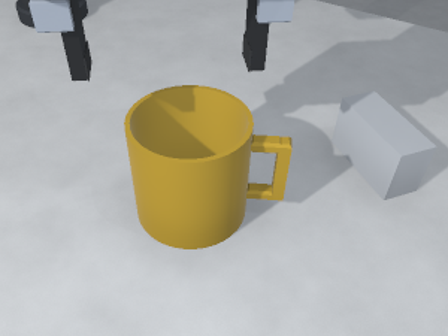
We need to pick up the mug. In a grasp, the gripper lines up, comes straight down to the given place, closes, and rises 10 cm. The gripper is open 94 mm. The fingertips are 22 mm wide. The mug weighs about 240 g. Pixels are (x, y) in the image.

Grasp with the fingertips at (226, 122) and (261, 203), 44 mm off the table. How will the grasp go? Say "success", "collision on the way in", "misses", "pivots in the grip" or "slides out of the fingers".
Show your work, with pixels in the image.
Way in: clear.
The fingers overlap it by 41 mm from their tips.
Width at the pads: 65 mm
Once gripped, the pads press on it head-on.
Weight: about 240 g
Center of mass: (198, 174), 32 mm horizontally from the middle of where it's gripped
The pads can hold that.
Answer: success
